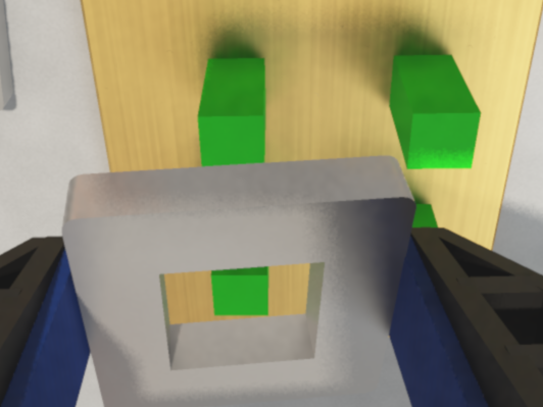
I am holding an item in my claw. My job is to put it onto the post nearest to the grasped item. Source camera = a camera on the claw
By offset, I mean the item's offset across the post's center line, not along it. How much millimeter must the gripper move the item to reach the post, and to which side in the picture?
2.6 mm to the left

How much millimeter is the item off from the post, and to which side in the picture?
2.6 mm to the right

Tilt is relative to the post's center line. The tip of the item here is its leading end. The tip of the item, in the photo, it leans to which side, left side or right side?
left

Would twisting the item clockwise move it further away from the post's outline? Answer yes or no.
Yes

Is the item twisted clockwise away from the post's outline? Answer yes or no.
Yes

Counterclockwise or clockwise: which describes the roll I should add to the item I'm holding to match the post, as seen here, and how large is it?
Counterclockwise, 2°.

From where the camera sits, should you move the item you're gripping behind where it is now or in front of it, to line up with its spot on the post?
Behind

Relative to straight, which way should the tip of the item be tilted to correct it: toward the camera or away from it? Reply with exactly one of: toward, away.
away
